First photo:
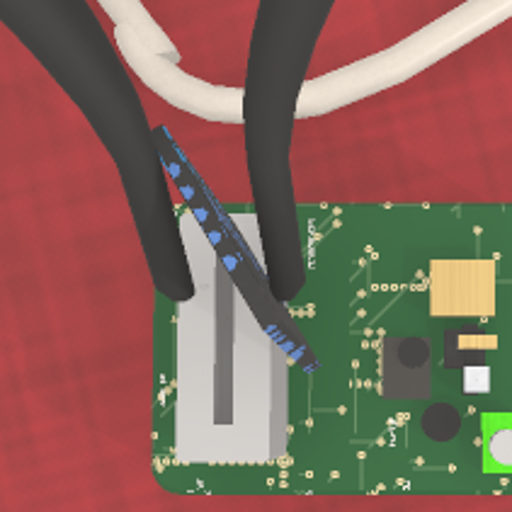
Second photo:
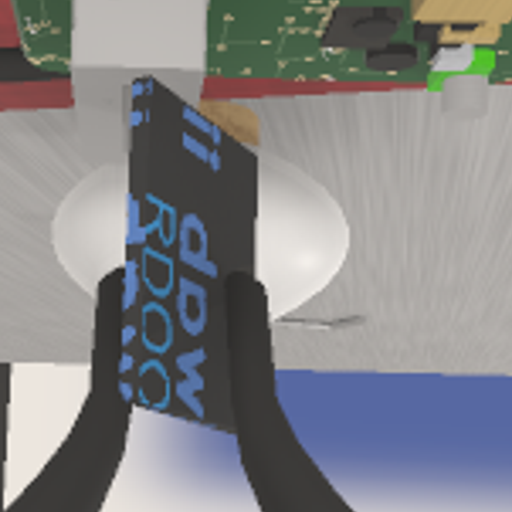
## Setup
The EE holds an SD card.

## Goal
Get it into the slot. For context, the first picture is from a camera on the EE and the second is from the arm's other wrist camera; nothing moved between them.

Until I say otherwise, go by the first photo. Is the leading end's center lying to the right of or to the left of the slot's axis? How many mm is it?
Right, 6.8 mm
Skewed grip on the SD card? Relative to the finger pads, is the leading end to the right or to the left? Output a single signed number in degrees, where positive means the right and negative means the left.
0
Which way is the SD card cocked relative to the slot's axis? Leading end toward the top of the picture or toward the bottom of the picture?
Down
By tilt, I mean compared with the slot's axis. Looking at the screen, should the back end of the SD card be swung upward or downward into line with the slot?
downward
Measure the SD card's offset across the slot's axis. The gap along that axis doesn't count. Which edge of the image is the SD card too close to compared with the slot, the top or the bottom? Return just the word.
top
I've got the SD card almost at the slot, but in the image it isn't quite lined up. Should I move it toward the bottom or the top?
bottom
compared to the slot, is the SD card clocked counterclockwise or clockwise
counterclockwise
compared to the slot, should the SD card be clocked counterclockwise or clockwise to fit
clockwise
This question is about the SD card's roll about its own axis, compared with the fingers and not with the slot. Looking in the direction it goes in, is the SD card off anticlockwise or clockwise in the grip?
anticlockwise
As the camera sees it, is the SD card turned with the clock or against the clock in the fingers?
against
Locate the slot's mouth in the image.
(224, 336)
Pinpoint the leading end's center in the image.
(271, 297)
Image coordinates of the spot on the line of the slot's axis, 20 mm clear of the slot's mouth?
(180, 321)
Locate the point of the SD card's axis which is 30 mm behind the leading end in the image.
(216, 231)
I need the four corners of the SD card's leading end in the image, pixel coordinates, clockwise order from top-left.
(221, 230), (234, 222), (322, 366), (308, 374)
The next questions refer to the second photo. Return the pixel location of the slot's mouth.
(135, 122)
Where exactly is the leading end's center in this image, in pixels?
(199, 119)
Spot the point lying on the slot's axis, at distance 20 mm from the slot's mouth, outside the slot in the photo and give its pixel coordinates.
(127, 300)
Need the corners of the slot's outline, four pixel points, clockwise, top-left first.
(123, 85), (150, 86), (145, 154), (123, 153)
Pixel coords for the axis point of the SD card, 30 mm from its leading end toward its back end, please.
(192, 400)
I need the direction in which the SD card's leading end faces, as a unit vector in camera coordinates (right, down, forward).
[0.05, -0.97, 0.23]
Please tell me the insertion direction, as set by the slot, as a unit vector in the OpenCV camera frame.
[0.05, -0.99, 0.14]
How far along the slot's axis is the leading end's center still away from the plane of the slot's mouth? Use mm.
1.1 mm
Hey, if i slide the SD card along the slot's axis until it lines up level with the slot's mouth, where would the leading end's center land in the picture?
(200, 109)
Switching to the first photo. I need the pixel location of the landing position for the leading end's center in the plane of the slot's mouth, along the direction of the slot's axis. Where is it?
(272, 298)
